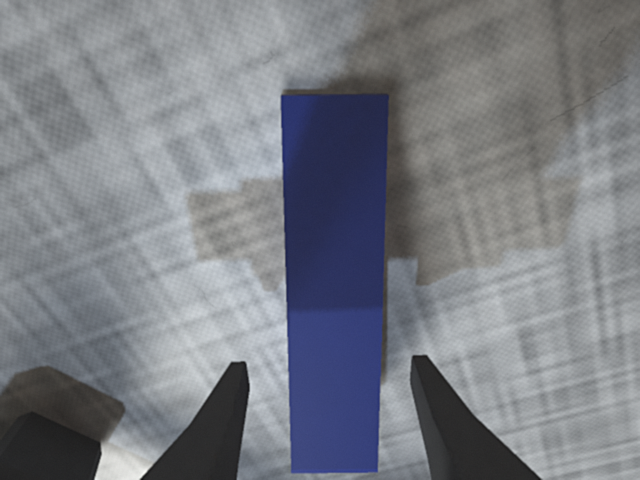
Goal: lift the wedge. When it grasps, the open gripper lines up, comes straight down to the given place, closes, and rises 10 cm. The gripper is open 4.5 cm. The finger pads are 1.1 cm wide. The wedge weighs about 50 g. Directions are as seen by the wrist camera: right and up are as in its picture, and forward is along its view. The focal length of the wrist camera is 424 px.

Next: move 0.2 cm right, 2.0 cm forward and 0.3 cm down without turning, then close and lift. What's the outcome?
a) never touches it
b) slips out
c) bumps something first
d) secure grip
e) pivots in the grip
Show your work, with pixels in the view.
Open fingertips: [264, 362] and [402, 357]
Their height above the table: 1.4 cm
Way in: clear.
The fingers overlap it by 0.9 cm from their tips.
Width at the pads: 2.8 cm
Once gripped, the pads press on it head-on.
Weight: about 50 g
Center of mass: [333, 333], 0.7 cm horizontally from the middle of where it's gripped
The pads can hold that.
Answer: d
